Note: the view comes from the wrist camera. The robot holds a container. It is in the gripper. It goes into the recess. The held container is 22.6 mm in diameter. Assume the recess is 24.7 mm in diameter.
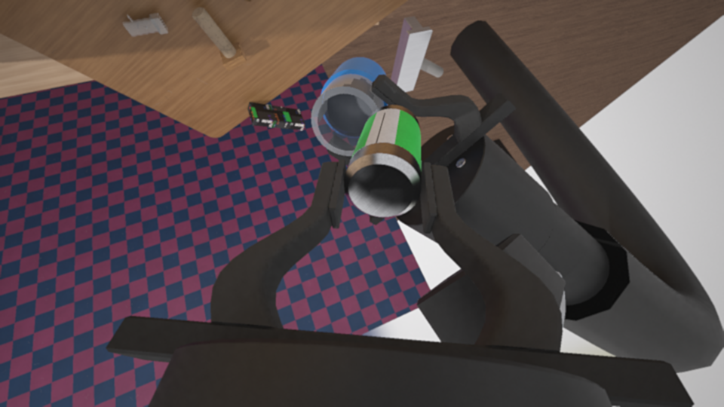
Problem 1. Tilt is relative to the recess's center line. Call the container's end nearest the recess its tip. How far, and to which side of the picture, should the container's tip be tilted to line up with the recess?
3.4° to the left
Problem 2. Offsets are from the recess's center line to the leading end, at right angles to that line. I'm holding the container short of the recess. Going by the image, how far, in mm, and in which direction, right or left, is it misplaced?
19 mm, right
